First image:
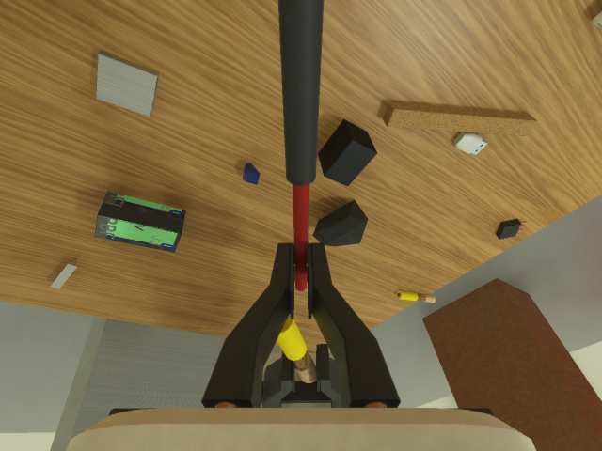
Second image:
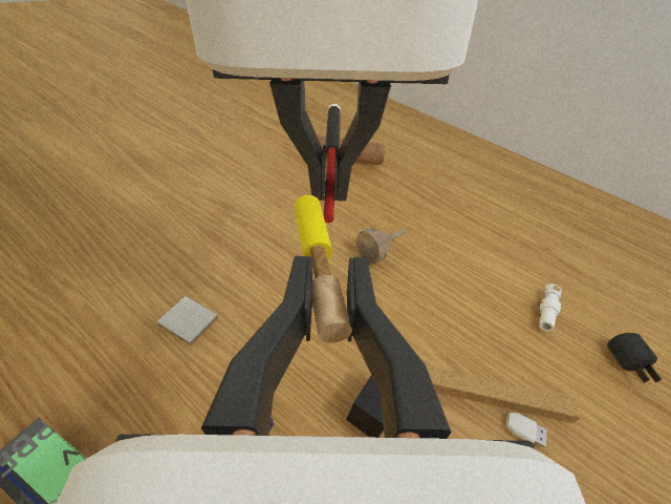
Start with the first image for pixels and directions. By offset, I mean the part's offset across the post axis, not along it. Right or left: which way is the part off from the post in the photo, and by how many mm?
Left, 10.9 mm

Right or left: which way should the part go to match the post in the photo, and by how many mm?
Right, 10.9 mm

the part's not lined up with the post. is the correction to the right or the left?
to the right

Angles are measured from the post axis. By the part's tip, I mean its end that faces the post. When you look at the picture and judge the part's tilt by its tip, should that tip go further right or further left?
The tip should go further right.

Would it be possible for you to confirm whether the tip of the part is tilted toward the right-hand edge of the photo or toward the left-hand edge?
It is tilted toward the left-hand edge.

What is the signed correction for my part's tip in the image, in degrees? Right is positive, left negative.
12°

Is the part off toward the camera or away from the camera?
toward the camera

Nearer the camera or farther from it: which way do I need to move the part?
Farther from it.

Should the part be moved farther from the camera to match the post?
Yes

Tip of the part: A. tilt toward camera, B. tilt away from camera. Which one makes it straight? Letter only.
A

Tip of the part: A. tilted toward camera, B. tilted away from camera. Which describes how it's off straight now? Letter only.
B
